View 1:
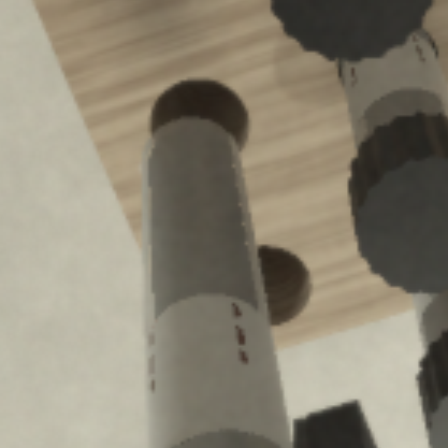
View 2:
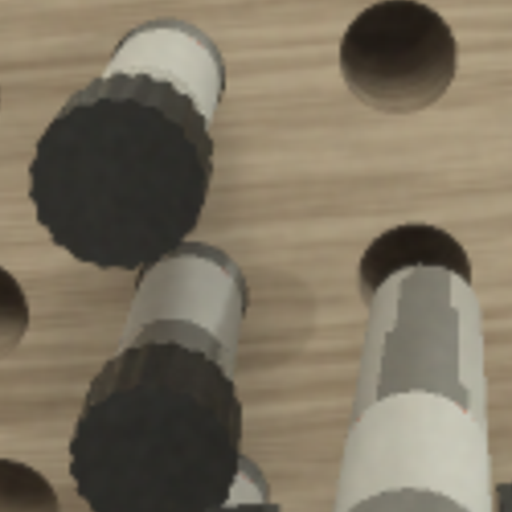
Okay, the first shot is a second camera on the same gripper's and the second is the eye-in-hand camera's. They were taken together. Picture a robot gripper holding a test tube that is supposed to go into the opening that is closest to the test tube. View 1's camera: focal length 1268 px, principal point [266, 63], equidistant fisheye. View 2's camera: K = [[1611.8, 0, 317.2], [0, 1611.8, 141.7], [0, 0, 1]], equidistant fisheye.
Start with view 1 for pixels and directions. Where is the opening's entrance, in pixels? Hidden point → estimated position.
[199, 125]

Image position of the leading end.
[190, 160]

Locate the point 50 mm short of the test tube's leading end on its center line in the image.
[207, 333]

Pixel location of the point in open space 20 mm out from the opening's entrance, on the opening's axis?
[194, 174]

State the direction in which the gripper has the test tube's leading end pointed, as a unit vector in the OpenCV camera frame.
[-0.10, -0.37, 0.92]

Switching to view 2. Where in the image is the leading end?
[425, 317]

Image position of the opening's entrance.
[414, 277]

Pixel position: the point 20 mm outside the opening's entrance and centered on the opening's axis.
[422, 323]

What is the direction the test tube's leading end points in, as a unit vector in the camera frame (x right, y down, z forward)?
[0.08, -0.19, 0.98]

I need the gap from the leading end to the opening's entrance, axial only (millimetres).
15.6 mm

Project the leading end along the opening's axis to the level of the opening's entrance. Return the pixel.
[418, 282]

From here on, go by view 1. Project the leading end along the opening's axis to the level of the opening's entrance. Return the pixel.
[194, 122]

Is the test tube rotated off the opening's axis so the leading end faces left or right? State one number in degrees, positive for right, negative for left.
-5

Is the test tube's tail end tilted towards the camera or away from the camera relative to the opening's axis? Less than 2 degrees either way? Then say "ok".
ok
